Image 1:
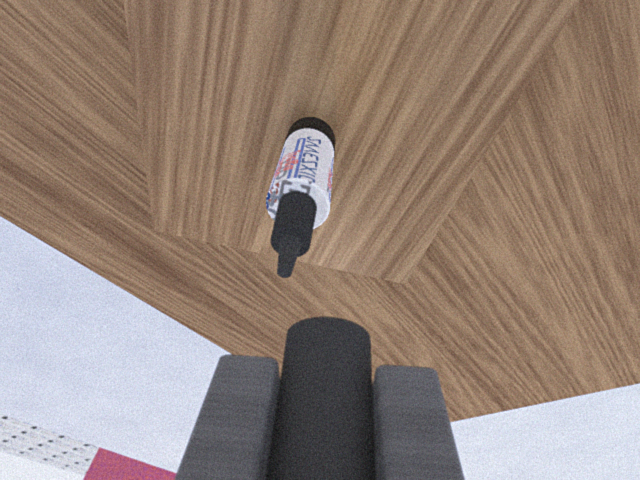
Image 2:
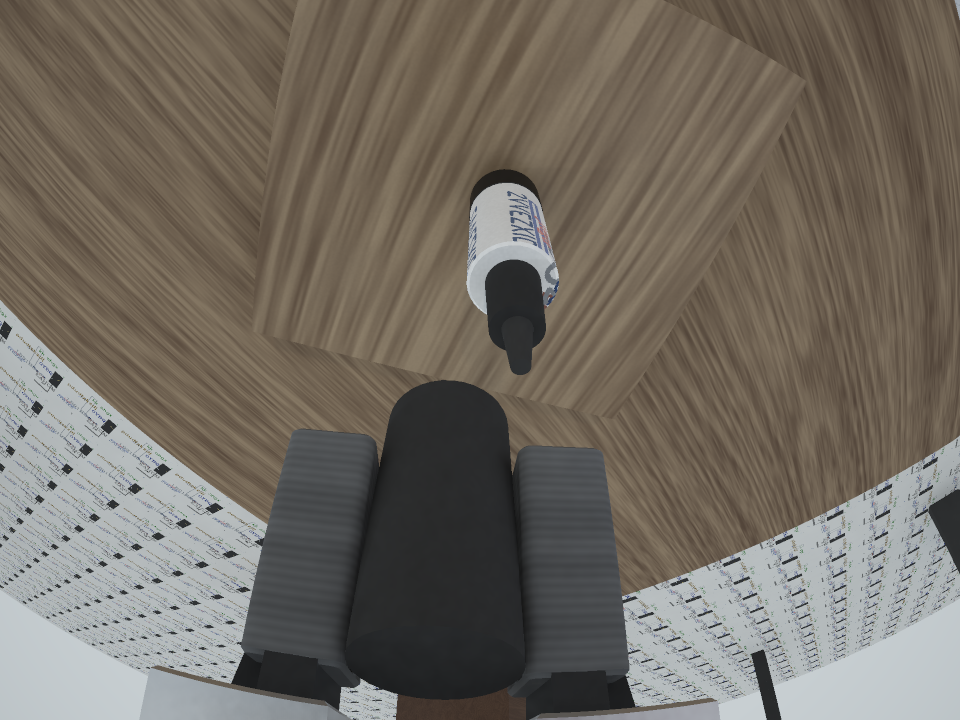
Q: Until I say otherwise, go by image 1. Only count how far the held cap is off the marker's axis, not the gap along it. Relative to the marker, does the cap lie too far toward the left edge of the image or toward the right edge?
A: It lies too far toward the right edge.
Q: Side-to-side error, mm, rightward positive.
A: 11.1 mm
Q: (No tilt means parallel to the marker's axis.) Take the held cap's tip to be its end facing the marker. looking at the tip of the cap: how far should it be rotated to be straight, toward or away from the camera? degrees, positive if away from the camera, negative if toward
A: +7°
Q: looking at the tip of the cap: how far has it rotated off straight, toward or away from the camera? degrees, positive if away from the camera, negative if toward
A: -7°
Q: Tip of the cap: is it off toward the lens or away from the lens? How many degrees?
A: Toward the lens, 7°
